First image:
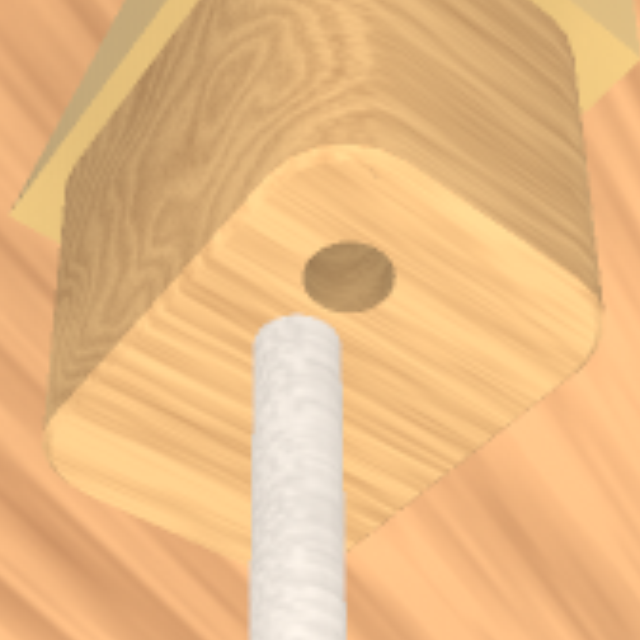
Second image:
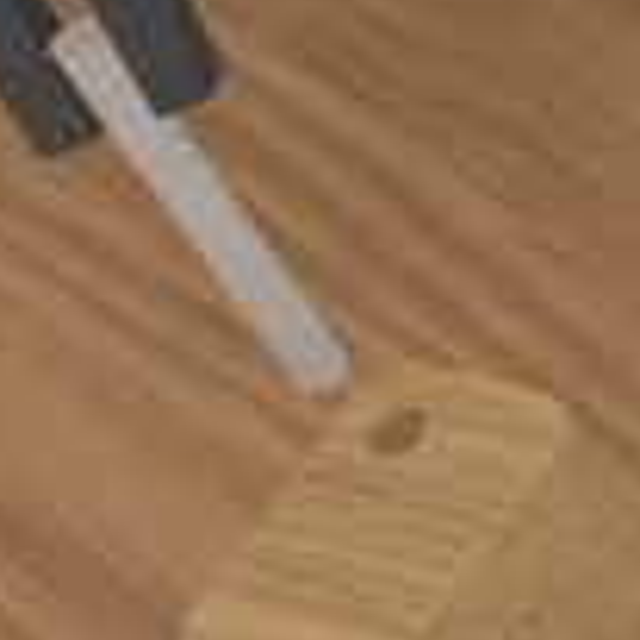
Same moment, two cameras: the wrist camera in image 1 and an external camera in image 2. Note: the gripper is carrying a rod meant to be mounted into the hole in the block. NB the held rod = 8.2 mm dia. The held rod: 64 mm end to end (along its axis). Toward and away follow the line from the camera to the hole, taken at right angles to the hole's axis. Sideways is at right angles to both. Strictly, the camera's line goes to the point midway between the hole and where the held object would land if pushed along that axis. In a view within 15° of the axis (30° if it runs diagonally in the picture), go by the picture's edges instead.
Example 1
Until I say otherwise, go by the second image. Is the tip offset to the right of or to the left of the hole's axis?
Left
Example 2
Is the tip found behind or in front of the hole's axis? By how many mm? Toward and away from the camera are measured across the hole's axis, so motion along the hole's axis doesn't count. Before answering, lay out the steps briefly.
The second image: tip at (323, 372), hole at (396, 432)
The first image: tip at (297, 347), hole at (348, 278)
Let g be the gap along the axis, d the offset away from the second image's camera, and s the offset to the right in the second image
s ≈ -3.4 mm
In the second image it looks 12.4 mm out along the axis: 0.81 g + 0.59 d = 12.4
In the first image it looks 6.0 mm out along the axis: 0.69 g - 0.67 d - 0.28 s = 6.0
Solving: g = 11.9 mm, d = 4.7 mm
So: Behind, 4.7 mm
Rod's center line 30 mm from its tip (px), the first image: (297, 612)
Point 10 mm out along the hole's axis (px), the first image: (350, 354)
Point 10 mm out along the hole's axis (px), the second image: (361, 384)
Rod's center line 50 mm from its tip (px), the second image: (134, 113)
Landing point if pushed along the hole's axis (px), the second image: (365, 429)
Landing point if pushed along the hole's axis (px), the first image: (297, 255)
